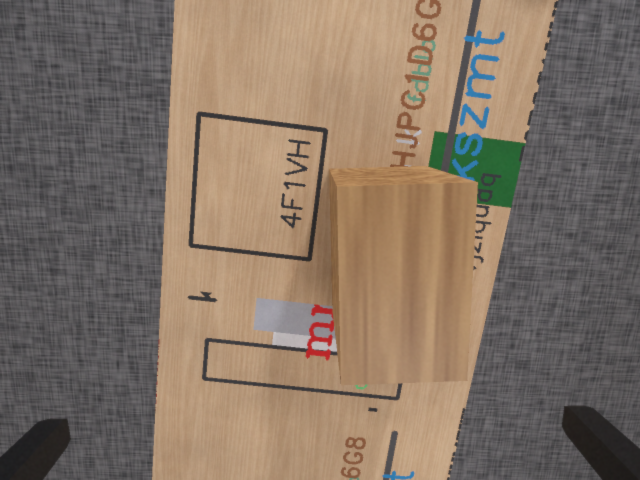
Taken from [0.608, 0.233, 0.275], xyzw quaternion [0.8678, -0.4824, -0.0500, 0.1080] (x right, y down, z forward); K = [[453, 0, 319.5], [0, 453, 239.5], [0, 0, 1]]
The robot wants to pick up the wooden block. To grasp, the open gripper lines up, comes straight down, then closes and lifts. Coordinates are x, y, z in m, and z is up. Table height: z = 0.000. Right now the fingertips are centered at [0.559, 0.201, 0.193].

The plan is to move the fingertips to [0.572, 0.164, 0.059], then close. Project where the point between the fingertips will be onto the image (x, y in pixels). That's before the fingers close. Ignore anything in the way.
[390, 267]

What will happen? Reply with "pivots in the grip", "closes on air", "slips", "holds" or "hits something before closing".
holds

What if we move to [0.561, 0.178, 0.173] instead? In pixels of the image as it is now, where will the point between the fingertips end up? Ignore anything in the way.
[395, 406]

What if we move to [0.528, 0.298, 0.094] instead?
[69, 214]
